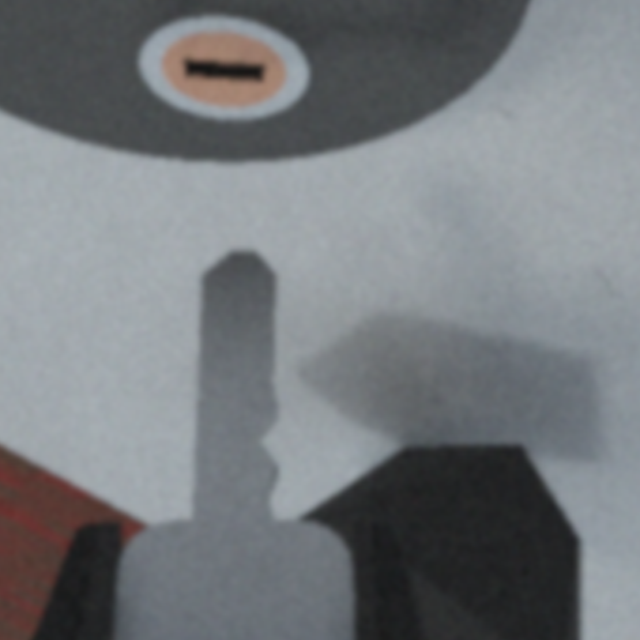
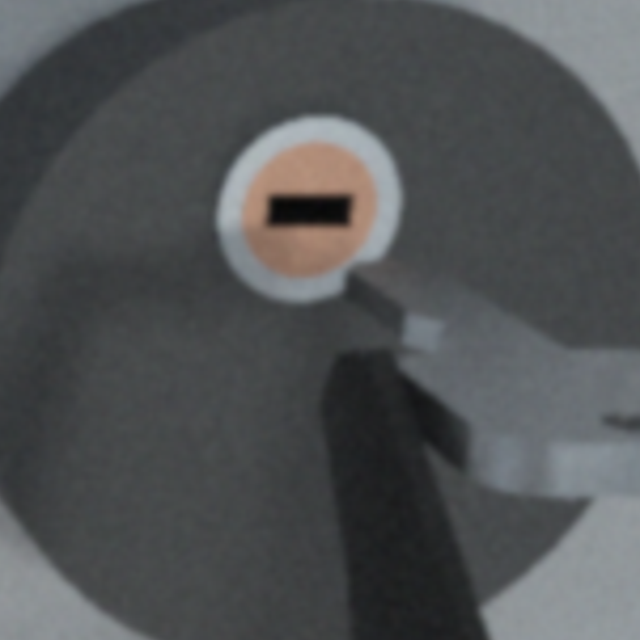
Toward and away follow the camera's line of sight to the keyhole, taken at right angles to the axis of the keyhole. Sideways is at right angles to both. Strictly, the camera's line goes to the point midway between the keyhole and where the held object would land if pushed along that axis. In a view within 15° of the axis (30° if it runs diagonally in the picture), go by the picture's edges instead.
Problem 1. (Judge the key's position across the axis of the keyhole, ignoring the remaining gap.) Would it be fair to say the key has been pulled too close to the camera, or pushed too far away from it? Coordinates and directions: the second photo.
pulled

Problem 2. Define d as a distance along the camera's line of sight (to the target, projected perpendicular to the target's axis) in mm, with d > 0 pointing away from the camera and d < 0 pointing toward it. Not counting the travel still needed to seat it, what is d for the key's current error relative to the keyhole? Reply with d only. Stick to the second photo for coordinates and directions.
-3.5

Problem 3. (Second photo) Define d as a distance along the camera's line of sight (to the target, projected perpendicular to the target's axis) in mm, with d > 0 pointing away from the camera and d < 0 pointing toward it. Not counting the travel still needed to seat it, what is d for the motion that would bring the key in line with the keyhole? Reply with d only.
3.5

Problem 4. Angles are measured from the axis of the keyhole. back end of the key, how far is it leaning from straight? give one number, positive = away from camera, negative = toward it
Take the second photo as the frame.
-2.2°

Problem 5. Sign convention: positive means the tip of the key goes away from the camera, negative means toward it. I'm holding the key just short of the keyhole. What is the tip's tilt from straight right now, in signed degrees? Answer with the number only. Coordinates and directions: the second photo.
2.2

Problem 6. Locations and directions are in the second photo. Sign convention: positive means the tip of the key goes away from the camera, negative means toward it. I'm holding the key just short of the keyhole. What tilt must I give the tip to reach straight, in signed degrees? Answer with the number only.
-2.2

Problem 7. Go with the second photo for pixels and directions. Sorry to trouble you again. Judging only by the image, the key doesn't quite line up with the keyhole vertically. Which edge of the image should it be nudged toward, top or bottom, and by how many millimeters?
Top, 3.4 mm

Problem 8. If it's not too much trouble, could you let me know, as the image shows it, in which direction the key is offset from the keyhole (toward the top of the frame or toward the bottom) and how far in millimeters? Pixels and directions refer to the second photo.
Toward the bottom of the frame, 3.4 mm

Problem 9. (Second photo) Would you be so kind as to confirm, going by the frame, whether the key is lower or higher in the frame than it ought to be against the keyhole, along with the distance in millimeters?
Lower, 3.4 mm

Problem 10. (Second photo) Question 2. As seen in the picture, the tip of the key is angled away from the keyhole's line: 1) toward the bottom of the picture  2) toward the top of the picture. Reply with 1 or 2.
2

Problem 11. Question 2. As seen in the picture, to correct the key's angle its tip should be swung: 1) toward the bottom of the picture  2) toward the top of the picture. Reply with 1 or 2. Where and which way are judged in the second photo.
1

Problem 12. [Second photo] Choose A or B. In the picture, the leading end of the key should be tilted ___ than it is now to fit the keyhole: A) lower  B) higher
A
